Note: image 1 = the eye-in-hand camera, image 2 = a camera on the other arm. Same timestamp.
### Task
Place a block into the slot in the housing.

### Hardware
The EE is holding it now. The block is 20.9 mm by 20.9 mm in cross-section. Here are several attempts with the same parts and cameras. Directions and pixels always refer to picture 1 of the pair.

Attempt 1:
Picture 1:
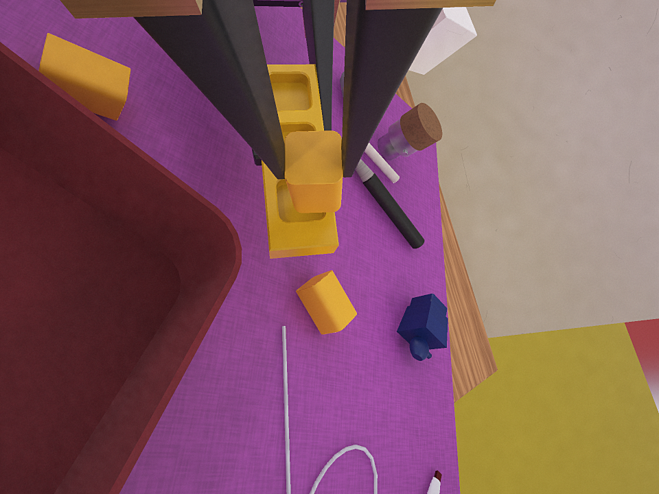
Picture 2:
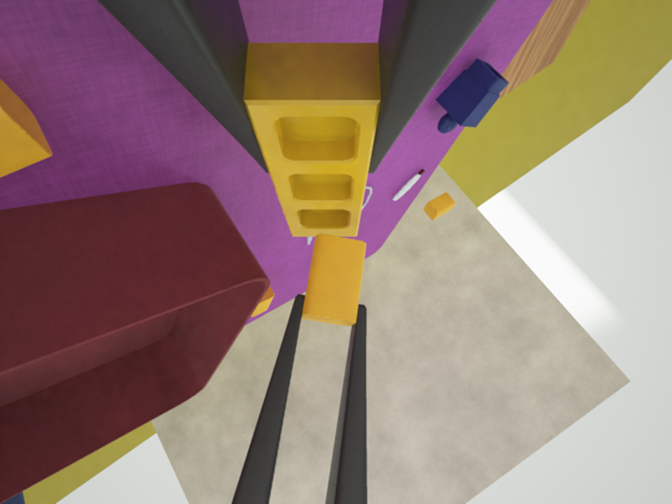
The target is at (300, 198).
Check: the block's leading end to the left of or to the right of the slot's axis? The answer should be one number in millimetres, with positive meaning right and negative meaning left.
6.6
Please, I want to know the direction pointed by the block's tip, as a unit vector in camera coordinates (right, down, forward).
[0.01, 0.22, 0.97]
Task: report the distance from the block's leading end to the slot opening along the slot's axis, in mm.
11.0 mm

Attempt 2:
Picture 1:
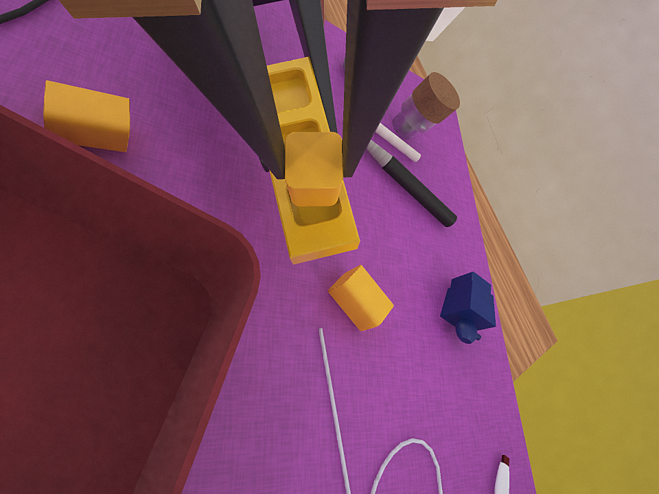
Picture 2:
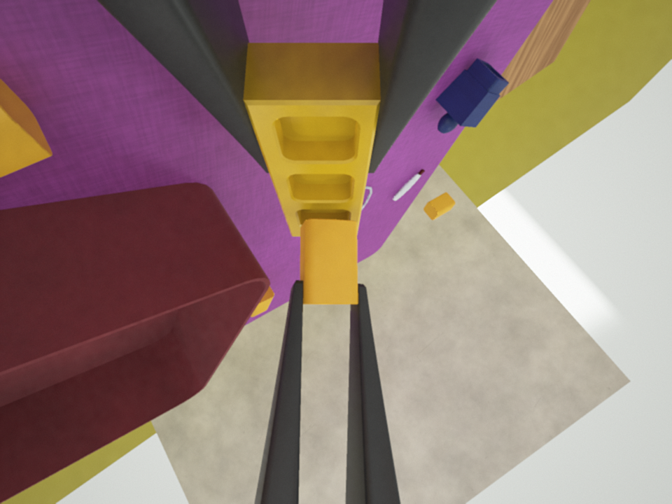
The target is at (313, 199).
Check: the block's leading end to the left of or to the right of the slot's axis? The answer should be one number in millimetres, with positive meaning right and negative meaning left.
1.1
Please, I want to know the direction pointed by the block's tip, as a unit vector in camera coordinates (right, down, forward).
[-0.04, 0.09, 1.00]
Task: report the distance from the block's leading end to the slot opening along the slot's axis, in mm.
4.6 mm

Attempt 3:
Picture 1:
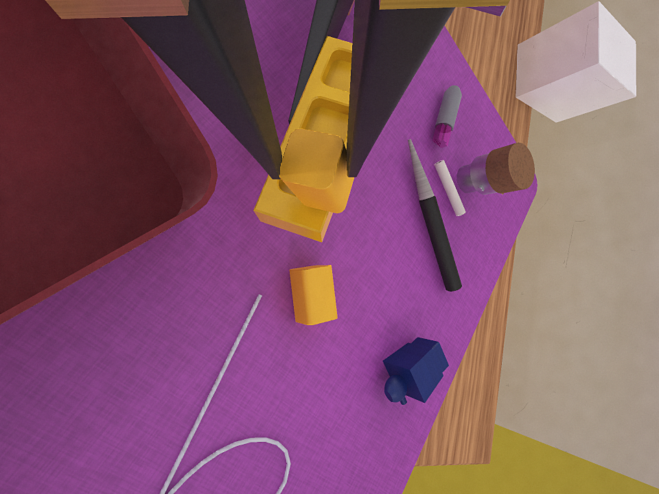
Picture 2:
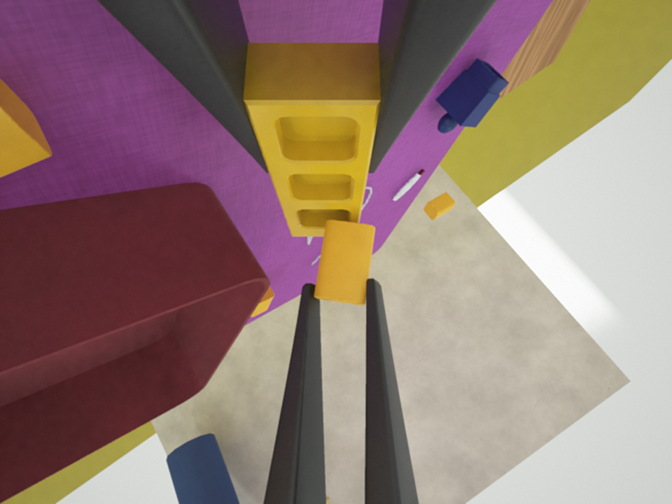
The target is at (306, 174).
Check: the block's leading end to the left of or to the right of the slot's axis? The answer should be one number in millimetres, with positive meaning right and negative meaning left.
9.0
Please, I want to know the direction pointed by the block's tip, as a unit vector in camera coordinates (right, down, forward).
[0.19, 0.18, 0.97]
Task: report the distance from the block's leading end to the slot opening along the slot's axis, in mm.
2.5 mm
